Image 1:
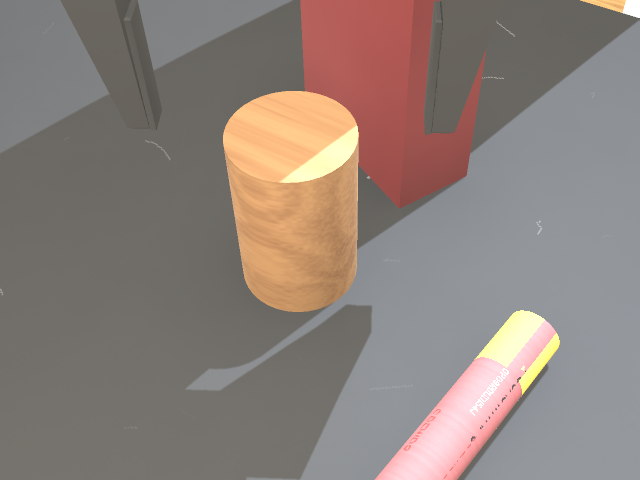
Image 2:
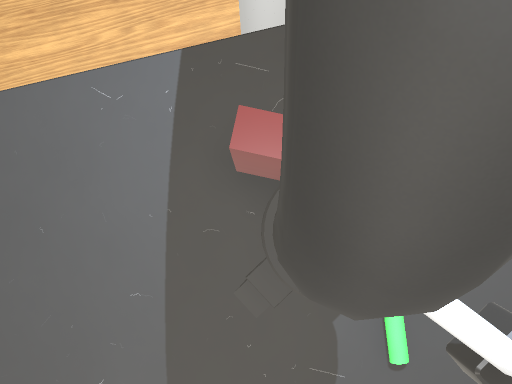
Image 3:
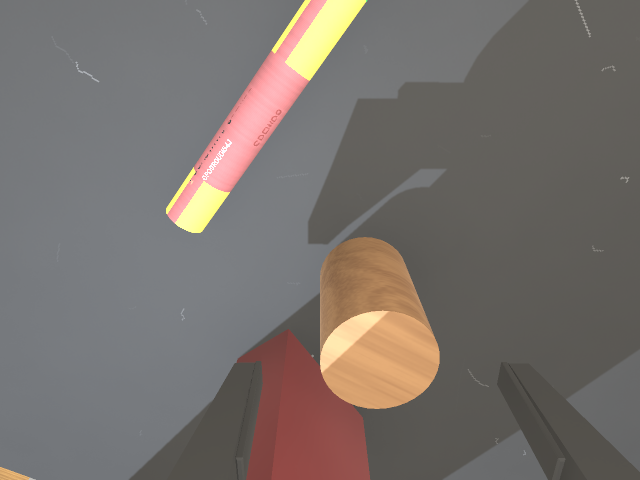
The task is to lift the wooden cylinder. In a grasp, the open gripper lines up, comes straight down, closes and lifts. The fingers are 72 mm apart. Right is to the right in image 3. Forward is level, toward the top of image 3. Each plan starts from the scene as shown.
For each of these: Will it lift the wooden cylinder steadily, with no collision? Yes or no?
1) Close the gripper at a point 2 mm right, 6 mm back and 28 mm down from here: Yes
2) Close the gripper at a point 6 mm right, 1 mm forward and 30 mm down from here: Yes
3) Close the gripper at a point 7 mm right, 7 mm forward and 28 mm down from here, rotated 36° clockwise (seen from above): Yes
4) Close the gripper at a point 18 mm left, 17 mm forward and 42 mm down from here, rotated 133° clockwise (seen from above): No
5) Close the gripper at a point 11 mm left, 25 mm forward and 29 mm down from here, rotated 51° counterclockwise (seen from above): No
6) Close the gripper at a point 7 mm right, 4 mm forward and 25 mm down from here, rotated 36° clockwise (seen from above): Yes
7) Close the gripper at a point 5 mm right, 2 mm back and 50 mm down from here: Yes
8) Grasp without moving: No
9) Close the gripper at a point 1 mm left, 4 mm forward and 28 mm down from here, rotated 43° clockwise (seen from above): Yes
